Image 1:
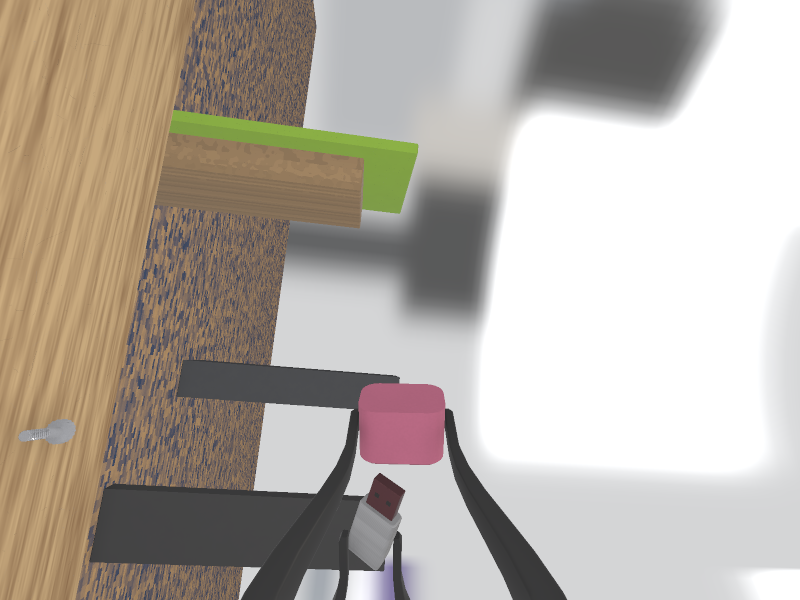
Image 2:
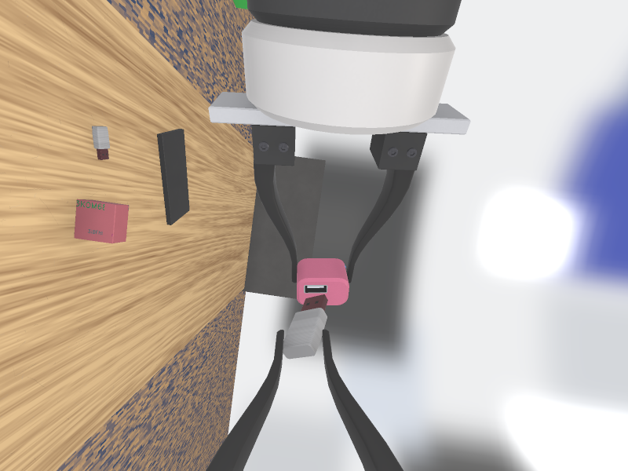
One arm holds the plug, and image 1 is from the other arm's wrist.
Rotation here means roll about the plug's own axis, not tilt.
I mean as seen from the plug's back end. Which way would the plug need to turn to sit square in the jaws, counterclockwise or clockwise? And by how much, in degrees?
Clockwise, 28°
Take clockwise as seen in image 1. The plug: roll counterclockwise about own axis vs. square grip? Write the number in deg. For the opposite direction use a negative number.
-28
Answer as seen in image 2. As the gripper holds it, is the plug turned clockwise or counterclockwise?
Counterclockwise
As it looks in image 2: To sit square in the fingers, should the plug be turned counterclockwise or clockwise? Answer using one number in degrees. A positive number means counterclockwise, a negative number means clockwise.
-28
